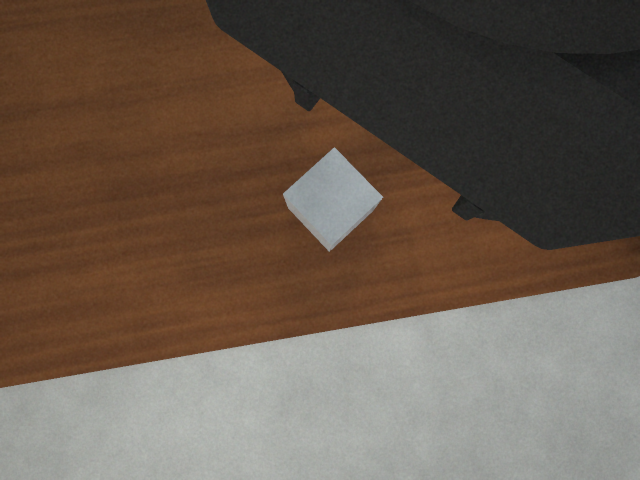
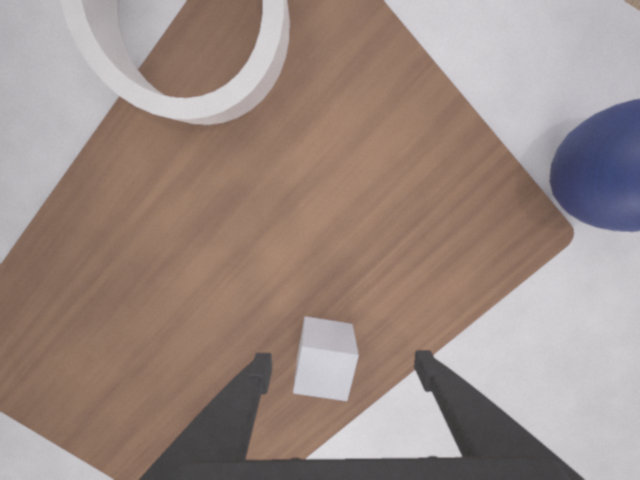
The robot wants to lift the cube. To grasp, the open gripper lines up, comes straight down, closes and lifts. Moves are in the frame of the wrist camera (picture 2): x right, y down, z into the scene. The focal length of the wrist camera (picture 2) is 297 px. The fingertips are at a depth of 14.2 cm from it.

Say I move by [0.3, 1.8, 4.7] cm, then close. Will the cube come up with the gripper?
Yes.

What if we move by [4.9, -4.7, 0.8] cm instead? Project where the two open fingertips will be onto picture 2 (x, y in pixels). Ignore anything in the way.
[370, 262] and [504, 260]

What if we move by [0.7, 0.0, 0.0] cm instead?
[287, 361] and [429, 359]
